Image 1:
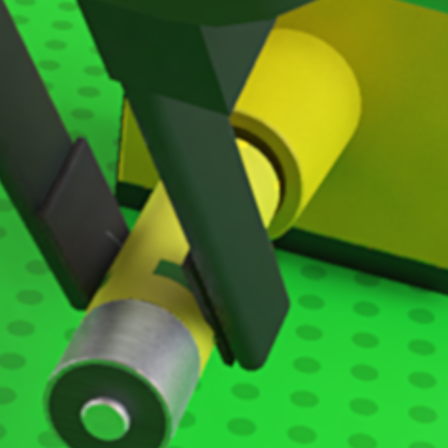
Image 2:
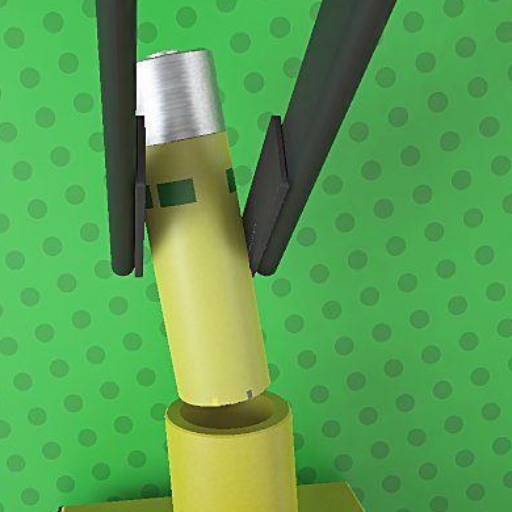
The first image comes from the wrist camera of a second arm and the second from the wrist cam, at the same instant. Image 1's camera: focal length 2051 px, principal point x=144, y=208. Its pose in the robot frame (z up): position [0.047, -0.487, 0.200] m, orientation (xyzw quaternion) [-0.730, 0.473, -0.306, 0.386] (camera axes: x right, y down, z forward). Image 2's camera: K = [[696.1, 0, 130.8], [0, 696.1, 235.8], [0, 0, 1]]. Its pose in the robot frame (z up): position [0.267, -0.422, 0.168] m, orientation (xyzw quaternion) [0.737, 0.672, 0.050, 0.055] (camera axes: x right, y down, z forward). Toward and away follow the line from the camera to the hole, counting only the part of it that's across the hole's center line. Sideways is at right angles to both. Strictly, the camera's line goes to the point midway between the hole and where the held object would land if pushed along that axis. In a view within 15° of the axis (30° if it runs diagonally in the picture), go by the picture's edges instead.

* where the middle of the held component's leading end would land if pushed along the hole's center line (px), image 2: x=226, y=411
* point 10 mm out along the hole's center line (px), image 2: x=223, y=361
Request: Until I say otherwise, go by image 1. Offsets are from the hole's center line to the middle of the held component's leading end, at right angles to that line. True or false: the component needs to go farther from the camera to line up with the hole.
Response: True
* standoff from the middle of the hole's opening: 4.8 mm
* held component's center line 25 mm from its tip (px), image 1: x=183, y=264
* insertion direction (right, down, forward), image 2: [0.09, 0.98, 0.15]
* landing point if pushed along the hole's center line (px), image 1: x=233, y=172
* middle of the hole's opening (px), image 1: x=230, y=177
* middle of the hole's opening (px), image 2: x=227, y=408
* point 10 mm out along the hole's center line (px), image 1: x=209, y=205
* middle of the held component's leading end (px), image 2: x=224, y=388
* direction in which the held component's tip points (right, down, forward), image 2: [0.19, 0.97, 0.14]
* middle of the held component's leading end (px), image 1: x=223, y=185
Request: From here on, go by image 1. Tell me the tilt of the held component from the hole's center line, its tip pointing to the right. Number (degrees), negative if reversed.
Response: -5
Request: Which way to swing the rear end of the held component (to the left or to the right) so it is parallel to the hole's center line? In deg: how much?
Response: left, 5°
